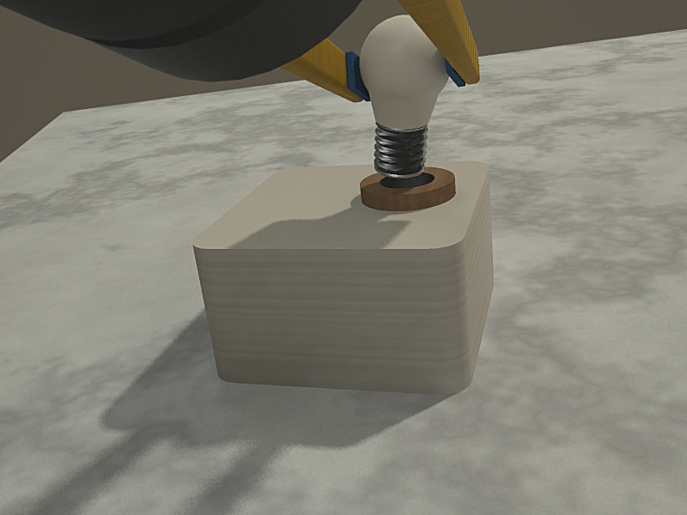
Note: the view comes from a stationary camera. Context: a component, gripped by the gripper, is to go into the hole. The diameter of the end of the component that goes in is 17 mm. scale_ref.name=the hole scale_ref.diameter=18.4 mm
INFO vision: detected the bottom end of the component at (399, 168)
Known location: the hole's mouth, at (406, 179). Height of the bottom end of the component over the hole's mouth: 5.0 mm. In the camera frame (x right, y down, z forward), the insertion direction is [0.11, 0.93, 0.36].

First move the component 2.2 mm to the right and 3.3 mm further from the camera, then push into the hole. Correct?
Not yet. Swing the component's back end 7 degrees to the left and 9 degrees further from the camera, pivoting on its leading end. Then make that move, and guide it straight in.

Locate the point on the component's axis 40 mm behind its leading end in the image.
(406, 46)

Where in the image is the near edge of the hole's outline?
(407, 188)

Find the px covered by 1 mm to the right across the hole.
3.0

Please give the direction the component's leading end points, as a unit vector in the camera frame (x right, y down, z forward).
[-0.01, 0.86, 0.51]

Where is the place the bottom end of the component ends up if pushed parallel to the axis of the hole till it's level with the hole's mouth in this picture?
(400, 183)

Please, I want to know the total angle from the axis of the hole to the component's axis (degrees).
12 degrees
